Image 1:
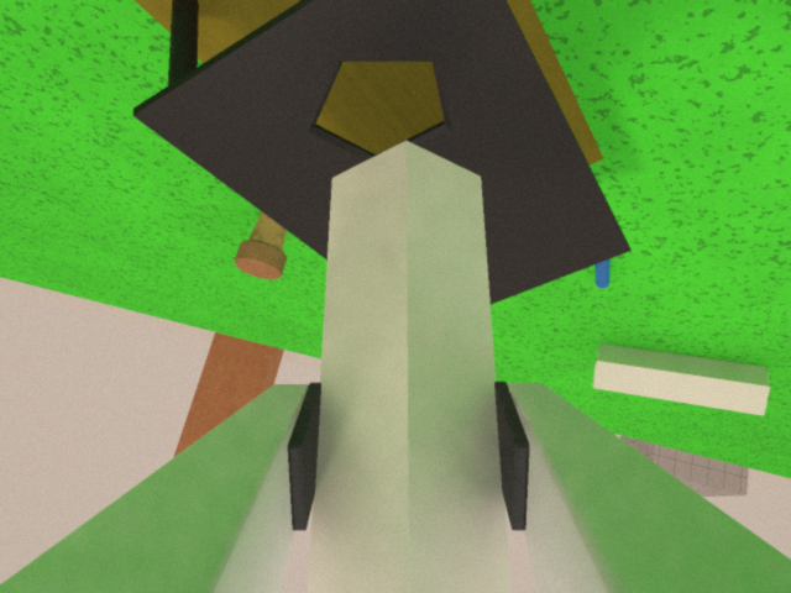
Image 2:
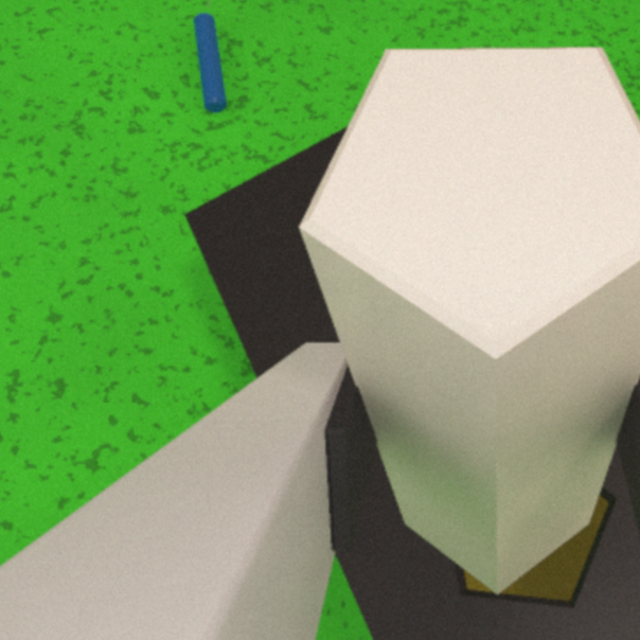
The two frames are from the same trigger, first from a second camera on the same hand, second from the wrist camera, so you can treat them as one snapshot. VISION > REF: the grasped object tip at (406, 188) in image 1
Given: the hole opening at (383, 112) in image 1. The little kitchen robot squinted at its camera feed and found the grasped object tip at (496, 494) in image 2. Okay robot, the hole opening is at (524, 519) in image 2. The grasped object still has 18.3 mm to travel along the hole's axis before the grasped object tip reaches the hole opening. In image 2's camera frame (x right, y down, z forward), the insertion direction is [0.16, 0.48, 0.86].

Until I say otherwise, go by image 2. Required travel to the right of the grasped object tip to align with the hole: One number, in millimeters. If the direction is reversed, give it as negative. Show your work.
Tip at (496, 494), hole at (524, 519)
Gap along the axis ≈ 18.3 mm
Pushed straight in, it lands at (513, 522)
Its miss has a component of 10.4 px to the left
Scale that way ≈ 6.72 px/mm
Offset = 10.4 / 6.72 = 1.5 mm
Answer: +1.5

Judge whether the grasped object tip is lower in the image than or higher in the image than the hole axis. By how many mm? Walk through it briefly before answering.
Tip at (496, 494), hole at (524, 519)
Gap along the axis ≈ 18.3 mm
Pushed straight in, it lands at (513, 522)
Its miss has a component of 2.9 px toward the bottom of the picture
Scale that way ≈ 6.96 px/mm
Offset = 2.9 / 6.96 = 0.4 mm
Answer: lower, 0.4 mm

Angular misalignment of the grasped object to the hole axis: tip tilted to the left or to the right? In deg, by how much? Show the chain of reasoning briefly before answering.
Tip at (496, 494)
50 mm back along its center line: (495, 343)
If it were straight, that would be at (416, 363)
The difference has a component of 78.6 px to the right
At about 11.45 px/mm, that's 78.6 / 11.45 = 6.9 mm
Its rear end leans asin(6.9 / 50) = 8° that way, so its tip points to the left
Answer: left, 8 deg

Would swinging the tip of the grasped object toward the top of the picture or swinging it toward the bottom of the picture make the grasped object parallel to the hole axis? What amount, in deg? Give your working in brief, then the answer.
Tip at (496, 494)
50 mm back along its center line: (495, 343)
If it were straight, that would be at (416, 363)
The difference has a component of 17.8 px toward the top of the picture
At about 10.96 px/mm, that's 17.8 / 10.96 = 1.6 mm
Its rear end leans asin(1.6 / 50) = 2° that way, so its tip points toward the bottom of the picture
Answer: up, 2 deg

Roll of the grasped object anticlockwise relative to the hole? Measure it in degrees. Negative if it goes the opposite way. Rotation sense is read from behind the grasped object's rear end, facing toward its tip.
-29
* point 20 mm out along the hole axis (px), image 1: (398, 199)
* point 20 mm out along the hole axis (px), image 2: (506, 488)
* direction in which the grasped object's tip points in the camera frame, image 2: [0.02, 0.51, 0.86]
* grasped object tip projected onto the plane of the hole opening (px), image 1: (391, 109)
